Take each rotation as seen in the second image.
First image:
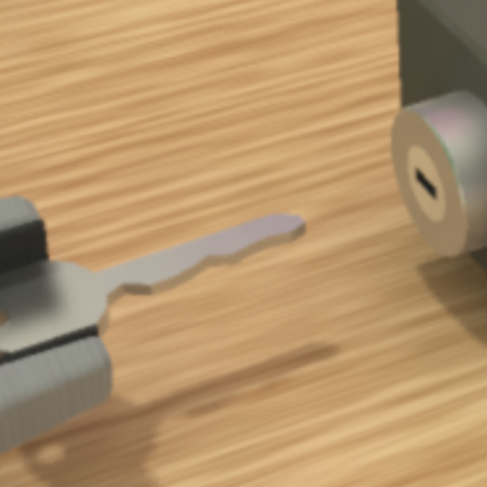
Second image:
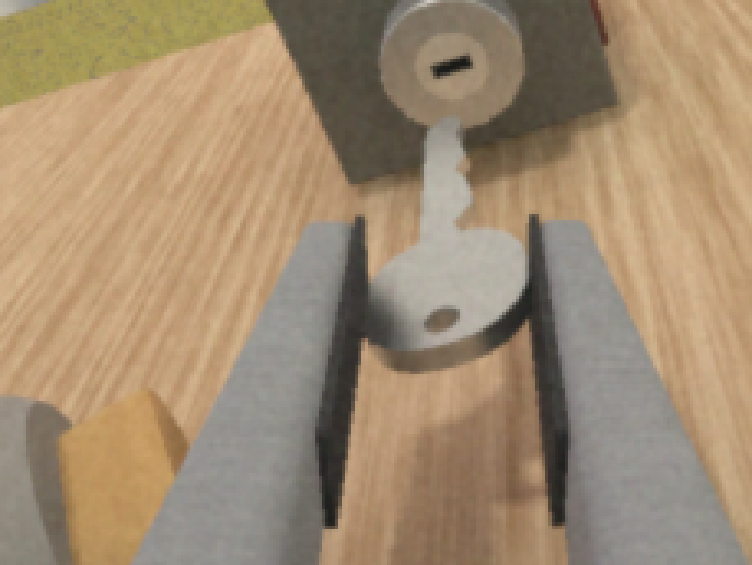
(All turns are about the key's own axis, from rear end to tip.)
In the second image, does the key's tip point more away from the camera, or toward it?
Away
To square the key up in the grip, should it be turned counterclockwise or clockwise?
Clockwise
